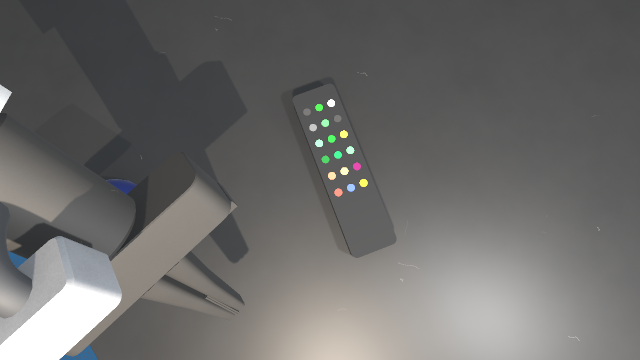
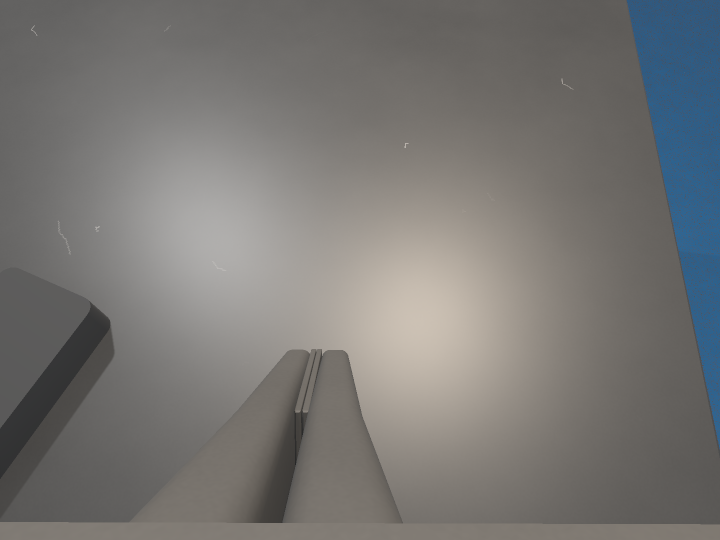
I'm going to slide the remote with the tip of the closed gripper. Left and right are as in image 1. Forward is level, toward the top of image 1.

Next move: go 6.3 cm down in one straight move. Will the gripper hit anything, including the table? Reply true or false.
true
